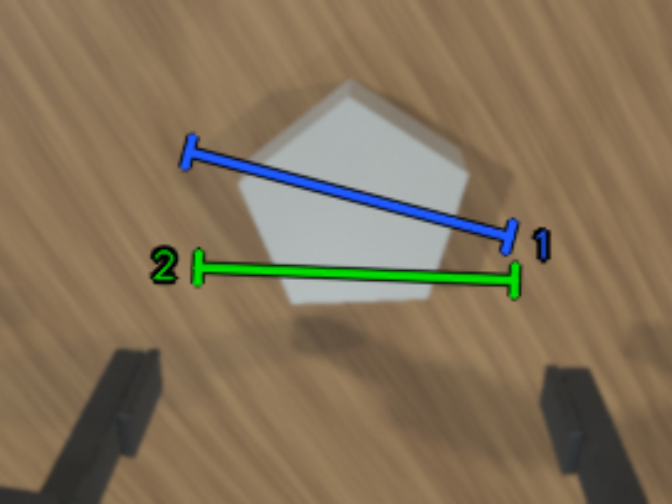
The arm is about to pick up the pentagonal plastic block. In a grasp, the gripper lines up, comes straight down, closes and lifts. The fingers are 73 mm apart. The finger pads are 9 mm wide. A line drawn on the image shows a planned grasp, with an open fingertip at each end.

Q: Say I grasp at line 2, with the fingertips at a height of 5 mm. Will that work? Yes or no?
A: Yes
